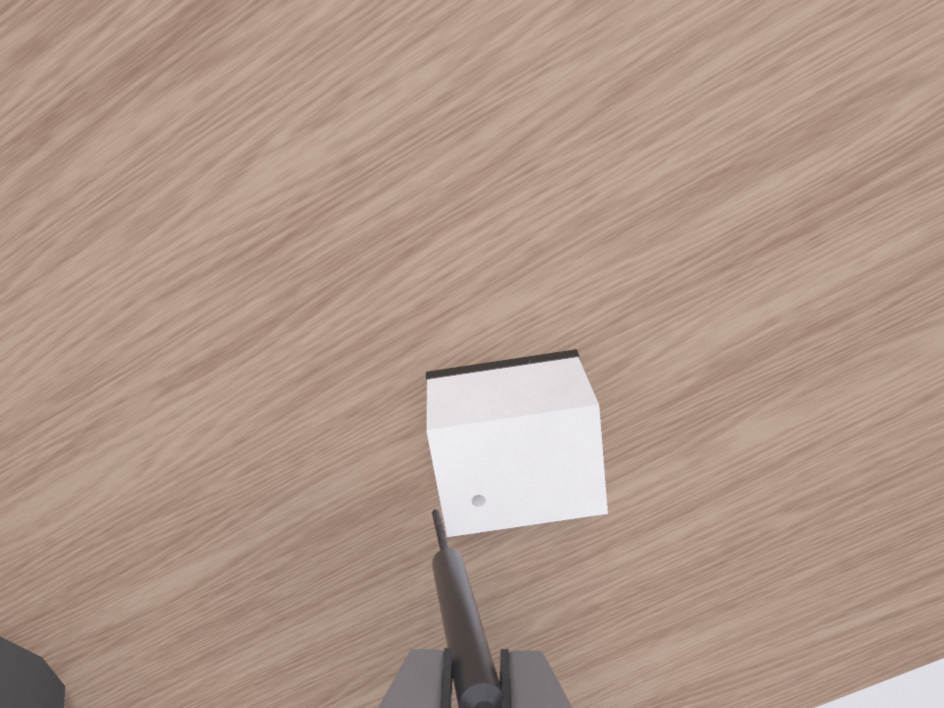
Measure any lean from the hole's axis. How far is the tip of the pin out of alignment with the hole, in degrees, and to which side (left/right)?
5 degrees, left
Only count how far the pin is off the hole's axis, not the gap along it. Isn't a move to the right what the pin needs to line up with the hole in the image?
Yes
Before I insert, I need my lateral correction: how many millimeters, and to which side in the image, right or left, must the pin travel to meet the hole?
13.7 mm, right
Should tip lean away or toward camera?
toward
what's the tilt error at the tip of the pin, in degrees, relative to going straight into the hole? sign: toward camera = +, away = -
-17°
